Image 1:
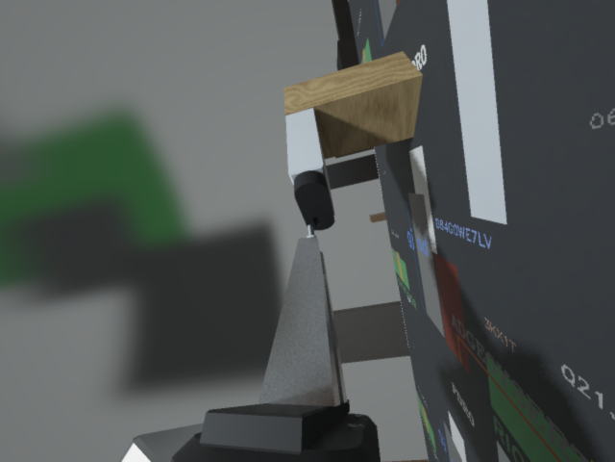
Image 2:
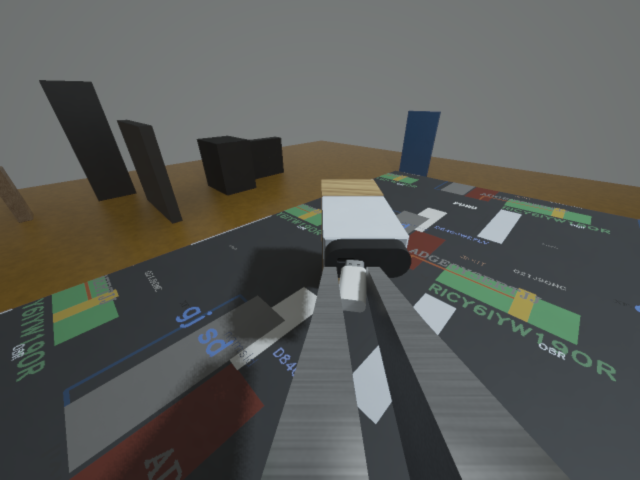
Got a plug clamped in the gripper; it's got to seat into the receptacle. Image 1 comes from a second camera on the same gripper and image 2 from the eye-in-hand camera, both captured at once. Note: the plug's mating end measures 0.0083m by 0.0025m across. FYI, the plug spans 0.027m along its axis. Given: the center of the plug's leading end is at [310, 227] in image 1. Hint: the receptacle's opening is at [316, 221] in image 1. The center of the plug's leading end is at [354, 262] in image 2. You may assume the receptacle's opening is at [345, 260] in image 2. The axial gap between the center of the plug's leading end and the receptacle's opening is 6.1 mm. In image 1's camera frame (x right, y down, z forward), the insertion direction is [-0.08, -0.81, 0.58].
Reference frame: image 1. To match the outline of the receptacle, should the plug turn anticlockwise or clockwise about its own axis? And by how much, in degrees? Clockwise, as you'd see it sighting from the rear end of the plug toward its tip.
0°

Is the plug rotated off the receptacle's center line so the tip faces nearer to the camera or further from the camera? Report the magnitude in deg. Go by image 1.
nearer, 10°

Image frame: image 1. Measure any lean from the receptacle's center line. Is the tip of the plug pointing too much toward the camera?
Yes

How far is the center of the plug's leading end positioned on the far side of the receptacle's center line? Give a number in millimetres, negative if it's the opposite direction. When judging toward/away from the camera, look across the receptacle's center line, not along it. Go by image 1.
-2.8
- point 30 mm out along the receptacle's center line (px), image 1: [321, 266]
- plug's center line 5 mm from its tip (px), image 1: [311, 235]
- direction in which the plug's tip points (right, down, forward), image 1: [-0.11, -0.89, 0.43]
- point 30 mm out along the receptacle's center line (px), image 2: [353, 306]
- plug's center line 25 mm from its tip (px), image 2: [351, 301]
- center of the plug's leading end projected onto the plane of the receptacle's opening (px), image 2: [353, 254]
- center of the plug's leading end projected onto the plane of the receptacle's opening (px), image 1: [309, 219]

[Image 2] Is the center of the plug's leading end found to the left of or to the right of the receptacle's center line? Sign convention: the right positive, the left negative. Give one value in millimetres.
+3.9

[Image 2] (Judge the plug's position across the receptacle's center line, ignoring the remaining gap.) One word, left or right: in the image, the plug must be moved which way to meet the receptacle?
left

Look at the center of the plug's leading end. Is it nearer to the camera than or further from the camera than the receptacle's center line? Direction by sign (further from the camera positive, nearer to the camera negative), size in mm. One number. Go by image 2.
-2.4

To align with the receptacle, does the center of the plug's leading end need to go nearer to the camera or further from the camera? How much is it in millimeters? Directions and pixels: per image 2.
further, 2.4 mm
